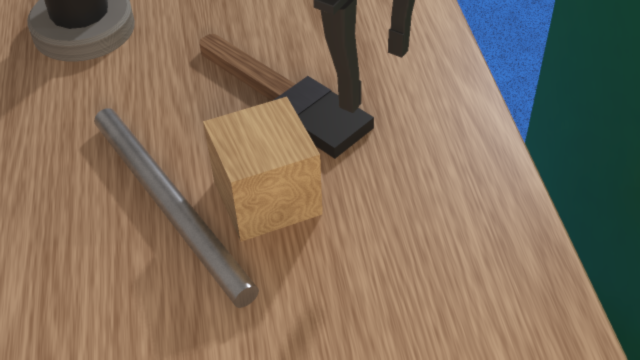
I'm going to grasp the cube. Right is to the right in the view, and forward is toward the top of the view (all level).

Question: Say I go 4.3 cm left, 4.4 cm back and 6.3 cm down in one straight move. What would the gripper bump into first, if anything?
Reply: Nothing
